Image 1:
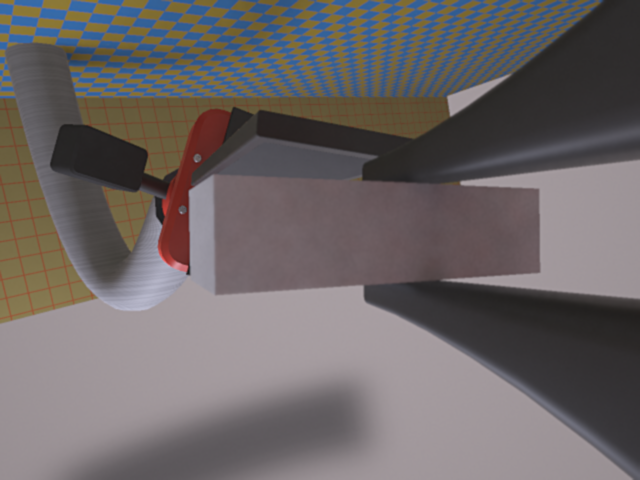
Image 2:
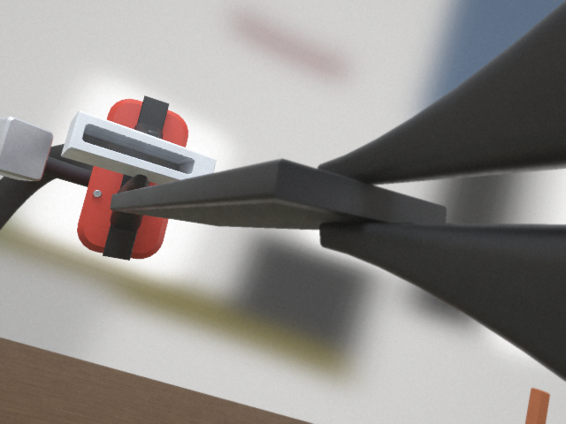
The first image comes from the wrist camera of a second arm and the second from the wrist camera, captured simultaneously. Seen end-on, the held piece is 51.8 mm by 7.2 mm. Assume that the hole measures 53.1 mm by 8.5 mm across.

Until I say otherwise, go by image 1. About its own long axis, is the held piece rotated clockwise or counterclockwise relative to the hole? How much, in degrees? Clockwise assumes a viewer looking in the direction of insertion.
Counterclockwise, 5 deg

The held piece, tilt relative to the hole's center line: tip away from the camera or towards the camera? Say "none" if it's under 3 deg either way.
none

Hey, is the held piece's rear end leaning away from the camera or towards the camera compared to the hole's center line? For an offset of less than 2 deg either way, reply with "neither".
neither

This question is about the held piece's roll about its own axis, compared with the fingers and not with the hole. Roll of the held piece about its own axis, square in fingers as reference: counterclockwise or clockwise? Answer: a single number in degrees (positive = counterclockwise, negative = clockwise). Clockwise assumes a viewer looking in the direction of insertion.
-11

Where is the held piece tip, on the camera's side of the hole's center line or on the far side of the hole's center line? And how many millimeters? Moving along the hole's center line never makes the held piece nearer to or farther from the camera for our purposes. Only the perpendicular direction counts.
Far side, 20.9 mm

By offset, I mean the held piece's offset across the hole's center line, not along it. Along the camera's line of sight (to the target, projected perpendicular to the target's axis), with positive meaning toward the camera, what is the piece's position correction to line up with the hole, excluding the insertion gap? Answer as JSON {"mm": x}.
{"mm": 20.9}
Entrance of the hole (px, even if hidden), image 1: (323, 233)
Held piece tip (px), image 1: (346, 138)
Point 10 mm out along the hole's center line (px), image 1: (307, 234)
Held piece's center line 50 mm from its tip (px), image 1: (286, 164)
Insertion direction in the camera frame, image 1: [0.41, 0.00, -0.91]
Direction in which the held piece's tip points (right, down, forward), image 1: [0.41, 0.00, -0.91]
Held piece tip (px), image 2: (169, 211)
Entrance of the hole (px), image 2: (143, 151)
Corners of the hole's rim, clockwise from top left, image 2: (86, 123), (195, 159), (191, 175), (81, 140)
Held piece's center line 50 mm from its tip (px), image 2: (218, 209)
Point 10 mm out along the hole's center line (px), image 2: (149, 148)
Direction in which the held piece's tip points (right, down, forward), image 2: [-0.59, 0.02, 0.81]
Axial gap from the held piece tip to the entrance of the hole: 15.8 mm
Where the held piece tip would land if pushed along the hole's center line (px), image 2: (158, 211)
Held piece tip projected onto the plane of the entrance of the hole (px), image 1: (375, 125)
